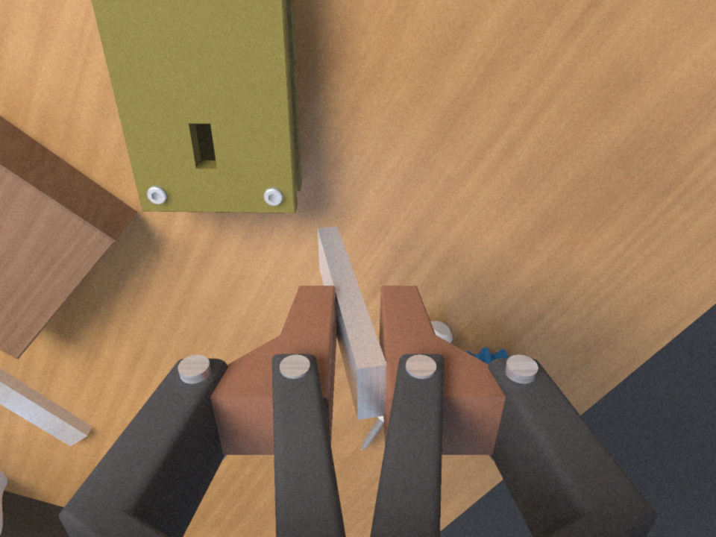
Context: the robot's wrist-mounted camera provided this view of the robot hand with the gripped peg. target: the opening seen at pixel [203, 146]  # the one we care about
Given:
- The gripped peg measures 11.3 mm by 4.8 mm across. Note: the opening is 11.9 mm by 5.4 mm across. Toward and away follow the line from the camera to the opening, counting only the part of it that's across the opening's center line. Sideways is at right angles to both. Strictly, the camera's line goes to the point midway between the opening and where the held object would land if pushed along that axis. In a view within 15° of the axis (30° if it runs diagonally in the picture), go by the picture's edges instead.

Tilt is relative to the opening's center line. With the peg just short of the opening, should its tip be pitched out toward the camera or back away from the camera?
Out toward the camera
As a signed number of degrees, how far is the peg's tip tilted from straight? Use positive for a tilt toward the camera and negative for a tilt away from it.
-7°
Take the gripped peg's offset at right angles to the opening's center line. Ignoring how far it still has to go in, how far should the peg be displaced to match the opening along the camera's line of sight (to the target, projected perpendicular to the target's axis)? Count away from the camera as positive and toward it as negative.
-5.6 mm
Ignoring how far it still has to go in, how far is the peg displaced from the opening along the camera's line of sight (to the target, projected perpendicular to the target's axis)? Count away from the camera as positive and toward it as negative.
+5.6 mm
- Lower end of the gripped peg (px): (328, 248)
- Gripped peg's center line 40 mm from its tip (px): (360, 354)
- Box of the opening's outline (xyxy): [188, 123, 217, 169]
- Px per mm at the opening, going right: 4.2
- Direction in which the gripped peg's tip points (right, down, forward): [-0.19, -0.51, 0.84]
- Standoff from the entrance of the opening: 18.6 mm
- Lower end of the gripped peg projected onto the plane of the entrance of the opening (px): (331, 211)
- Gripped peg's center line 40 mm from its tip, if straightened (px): (317, 366)
